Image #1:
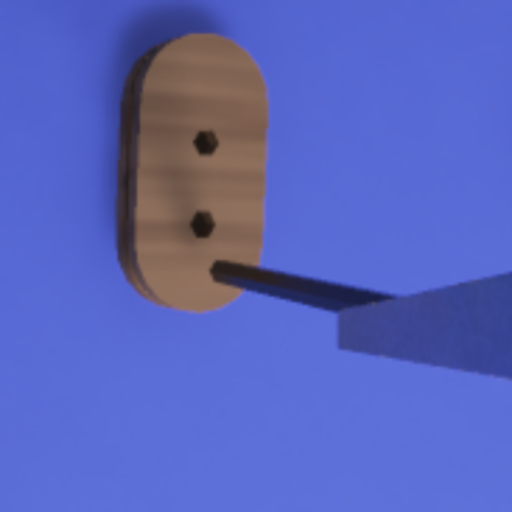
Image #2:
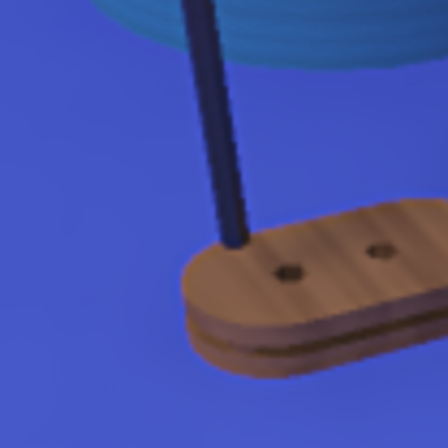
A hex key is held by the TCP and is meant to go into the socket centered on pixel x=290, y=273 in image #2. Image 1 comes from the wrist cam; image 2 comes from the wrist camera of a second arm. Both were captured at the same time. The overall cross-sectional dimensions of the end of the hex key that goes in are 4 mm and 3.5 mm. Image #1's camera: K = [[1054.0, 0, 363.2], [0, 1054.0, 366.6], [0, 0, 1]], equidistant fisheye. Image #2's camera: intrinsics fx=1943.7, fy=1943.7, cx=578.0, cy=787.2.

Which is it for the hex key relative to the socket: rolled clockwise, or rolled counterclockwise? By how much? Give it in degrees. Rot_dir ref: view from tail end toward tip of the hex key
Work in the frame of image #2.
Unclear from this view: probably between 22° clockwise and 8° counterclockwise. I'd look again from closer, or from another side.
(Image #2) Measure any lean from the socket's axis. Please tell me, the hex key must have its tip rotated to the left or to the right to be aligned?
To the left.
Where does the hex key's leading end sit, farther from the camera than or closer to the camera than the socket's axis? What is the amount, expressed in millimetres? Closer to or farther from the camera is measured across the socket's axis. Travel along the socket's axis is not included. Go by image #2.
2.6 mm closer
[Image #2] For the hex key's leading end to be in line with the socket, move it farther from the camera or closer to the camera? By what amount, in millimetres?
2.6 mm farther
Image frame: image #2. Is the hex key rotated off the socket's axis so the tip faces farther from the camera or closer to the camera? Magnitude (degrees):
6° closer
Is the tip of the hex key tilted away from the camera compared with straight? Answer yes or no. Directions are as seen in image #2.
no
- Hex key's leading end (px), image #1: (220, 271)
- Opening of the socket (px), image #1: (202, 224)
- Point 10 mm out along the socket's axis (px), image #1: (233, 225)
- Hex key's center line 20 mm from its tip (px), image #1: (274, 283)
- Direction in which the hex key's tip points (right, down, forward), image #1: [-0.50, -0.17, 0.85]
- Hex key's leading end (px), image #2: (236, 244)
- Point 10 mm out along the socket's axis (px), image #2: (285, 204)
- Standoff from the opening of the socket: 6.1 mm
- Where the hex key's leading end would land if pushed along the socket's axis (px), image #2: (240, 286)
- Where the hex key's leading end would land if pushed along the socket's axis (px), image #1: (201, 268)
